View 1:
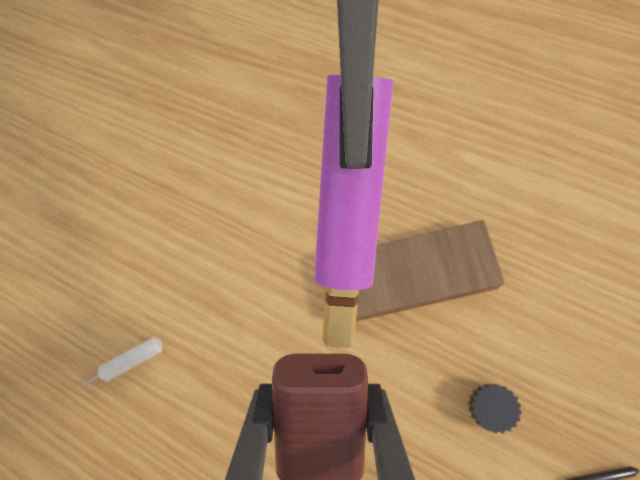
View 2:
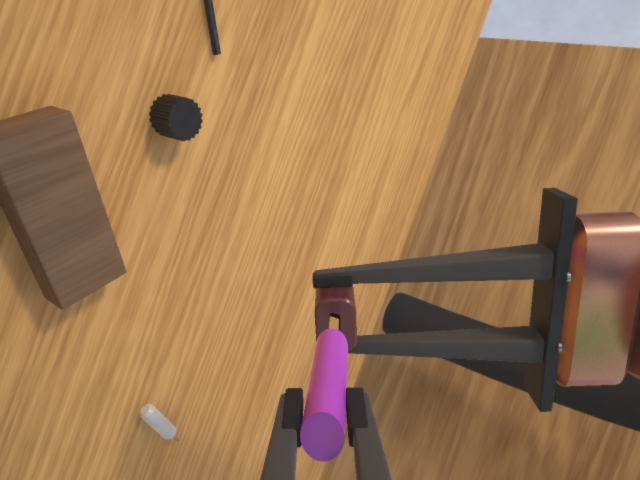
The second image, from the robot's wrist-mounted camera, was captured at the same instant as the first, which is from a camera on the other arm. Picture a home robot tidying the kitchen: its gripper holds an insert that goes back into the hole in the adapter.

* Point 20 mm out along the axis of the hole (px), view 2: [336, 347]

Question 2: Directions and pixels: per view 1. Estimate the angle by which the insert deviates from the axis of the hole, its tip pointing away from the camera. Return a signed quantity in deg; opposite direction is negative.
-3
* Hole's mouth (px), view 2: [335, 322]
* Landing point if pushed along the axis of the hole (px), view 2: [334, 317]
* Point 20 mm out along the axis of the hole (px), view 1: [328, 305]
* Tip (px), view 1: [337, 344]

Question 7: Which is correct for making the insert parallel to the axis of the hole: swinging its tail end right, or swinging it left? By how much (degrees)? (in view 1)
4° left

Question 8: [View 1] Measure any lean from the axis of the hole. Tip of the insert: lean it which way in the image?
Right
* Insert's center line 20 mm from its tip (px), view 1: [343, 276]
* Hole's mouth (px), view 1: [327, 368]
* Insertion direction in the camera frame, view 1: [0.00, 0.94, 0.34]
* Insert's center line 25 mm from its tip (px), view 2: [331, 355]
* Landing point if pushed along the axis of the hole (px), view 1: [337, 368]
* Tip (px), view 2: [334, 326]
